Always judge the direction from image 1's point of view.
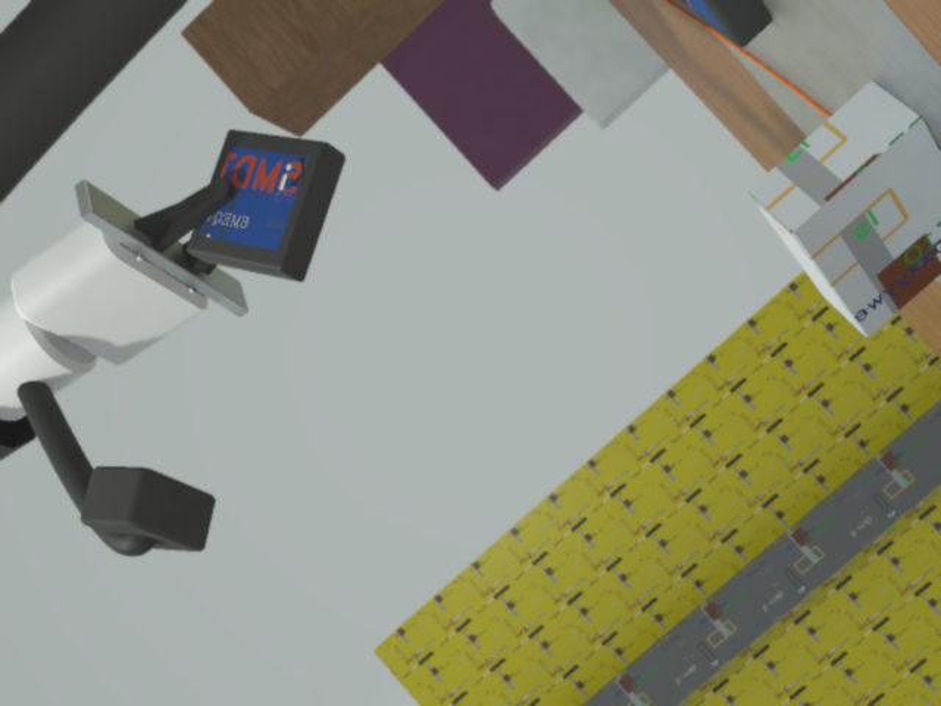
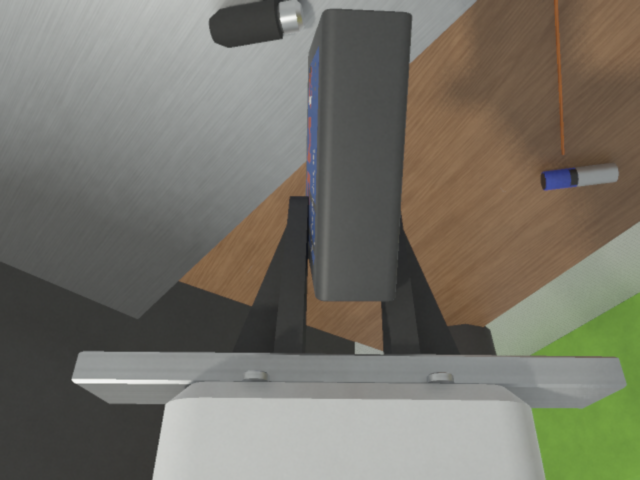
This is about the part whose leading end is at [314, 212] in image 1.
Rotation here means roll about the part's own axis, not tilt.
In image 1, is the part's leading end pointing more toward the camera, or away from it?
toward
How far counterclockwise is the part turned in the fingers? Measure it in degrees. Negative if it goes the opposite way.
5
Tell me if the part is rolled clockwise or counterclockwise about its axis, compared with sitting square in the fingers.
counterclockwise
